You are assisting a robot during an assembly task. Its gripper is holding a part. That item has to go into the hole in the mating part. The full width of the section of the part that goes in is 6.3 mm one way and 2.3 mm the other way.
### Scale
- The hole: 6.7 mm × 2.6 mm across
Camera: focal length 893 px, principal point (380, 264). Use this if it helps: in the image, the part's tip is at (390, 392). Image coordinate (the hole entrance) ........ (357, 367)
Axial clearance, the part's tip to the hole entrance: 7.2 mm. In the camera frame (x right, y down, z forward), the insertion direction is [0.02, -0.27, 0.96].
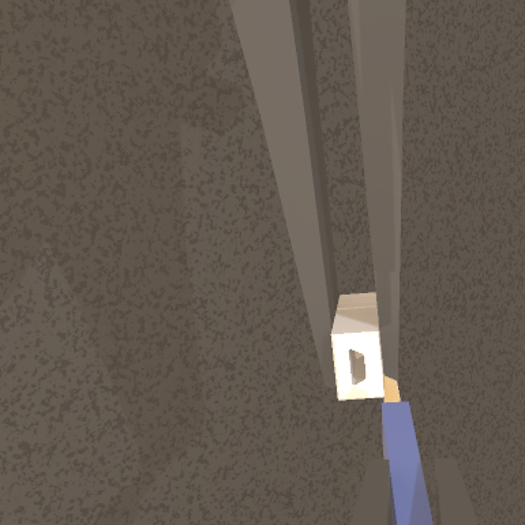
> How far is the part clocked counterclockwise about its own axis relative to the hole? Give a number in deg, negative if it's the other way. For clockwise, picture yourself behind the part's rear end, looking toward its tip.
-3
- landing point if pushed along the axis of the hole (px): (390, 375)
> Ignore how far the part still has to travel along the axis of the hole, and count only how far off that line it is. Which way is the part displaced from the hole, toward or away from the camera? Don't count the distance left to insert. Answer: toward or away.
away
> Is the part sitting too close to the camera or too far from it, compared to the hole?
Too far
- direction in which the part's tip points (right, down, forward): [-0.05, -0.26, 0.96]
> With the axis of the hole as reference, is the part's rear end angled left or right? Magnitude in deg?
right, 4°
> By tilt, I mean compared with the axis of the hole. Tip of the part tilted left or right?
Left
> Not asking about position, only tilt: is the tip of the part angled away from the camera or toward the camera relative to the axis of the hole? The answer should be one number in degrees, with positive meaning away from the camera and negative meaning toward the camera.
1
